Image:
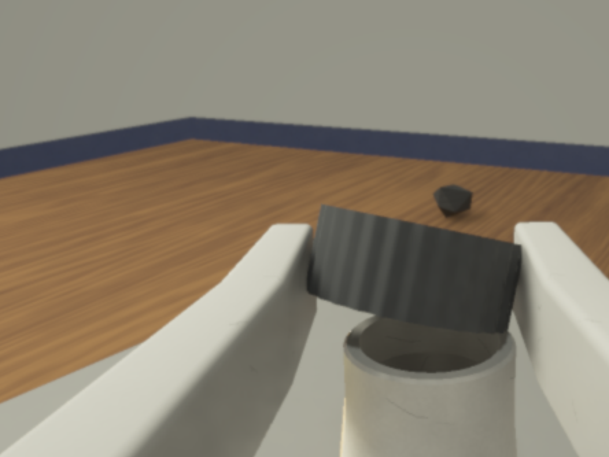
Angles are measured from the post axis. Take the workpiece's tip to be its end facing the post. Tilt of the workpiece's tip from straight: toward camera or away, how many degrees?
Toward, 16°
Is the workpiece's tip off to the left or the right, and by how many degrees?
The left, 12°
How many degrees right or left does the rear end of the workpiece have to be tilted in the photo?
12° left.
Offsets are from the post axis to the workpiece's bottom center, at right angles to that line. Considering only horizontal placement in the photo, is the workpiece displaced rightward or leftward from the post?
It's displaced leftward.
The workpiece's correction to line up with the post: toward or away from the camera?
Away
